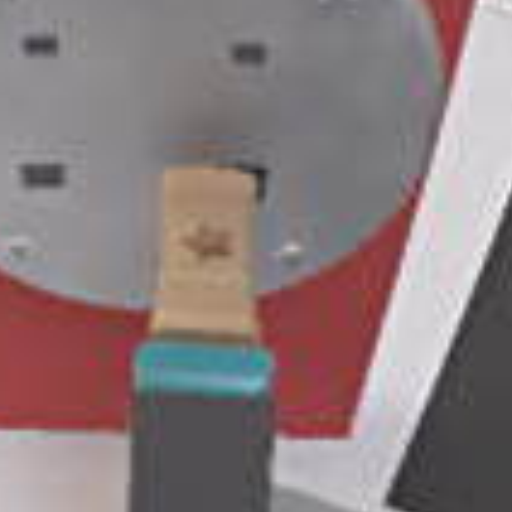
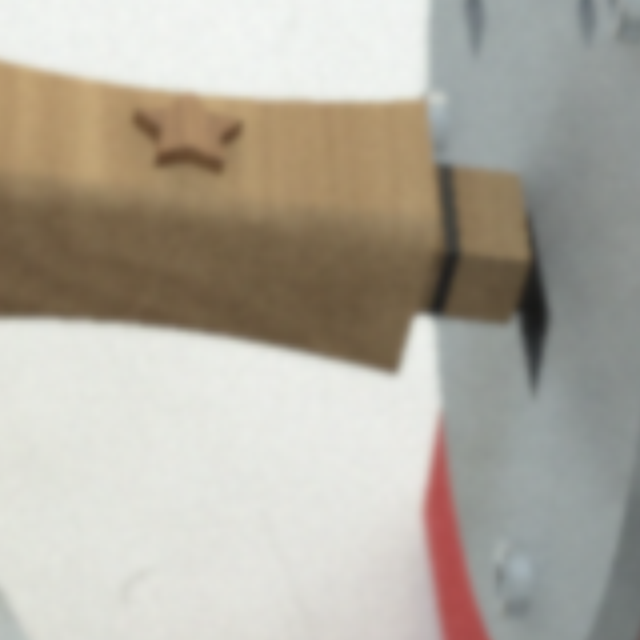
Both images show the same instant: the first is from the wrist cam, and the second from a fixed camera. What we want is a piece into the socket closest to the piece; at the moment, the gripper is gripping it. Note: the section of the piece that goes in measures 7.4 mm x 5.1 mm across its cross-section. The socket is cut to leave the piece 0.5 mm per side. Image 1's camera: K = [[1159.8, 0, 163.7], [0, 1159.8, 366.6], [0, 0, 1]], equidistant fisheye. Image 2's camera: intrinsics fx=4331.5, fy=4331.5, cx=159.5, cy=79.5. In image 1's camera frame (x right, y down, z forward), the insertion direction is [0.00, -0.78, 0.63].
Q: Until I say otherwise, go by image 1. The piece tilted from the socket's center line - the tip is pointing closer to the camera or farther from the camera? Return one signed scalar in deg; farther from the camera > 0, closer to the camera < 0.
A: 5
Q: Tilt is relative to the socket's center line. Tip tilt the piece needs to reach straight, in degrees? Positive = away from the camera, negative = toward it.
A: -5°
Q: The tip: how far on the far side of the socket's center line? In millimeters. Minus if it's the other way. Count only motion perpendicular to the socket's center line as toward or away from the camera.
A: -1.5
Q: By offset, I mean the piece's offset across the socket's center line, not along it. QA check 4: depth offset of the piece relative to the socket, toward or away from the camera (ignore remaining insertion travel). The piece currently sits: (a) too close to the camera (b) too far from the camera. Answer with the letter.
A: a
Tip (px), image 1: [208, 179]
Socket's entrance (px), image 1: [232, 183]
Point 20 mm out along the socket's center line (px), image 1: [239, 293]
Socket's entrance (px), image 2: [531, 304]
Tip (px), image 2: [516, 249]
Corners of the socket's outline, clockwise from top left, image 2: [528, 213], [549, 317], [533, 395], [513, 291]
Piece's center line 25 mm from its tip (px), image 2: [83, 199]
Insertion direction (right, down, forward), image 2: [0.99, 0.01, 0.11]
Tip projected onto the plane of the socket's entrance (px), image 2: [525, 249]
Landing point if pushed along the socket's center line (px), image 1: [207, 176]
